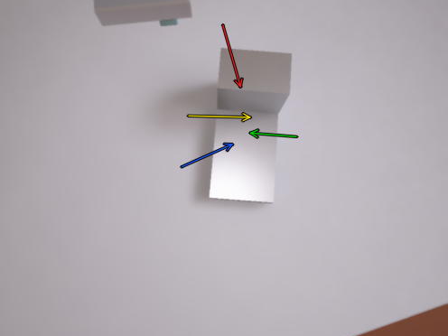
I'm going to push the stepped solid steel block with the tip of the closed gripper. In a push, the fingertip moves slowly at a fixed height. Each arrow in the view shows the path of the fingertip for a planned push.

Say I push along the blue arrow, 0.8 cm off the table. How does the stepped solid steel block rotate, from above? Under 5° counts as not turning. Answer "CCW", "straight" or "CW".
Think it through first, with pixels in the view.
The push goes from [181, 166] to [232, 144].
In the view, it goes mostly right.
The center of mass is at [248, 113]. Projected to the push's height, it's at [246, 118].
The push's line passes below the center of mass.
Pushing right, below the center of mass, turns it counterclockwise.
Answer: CCW
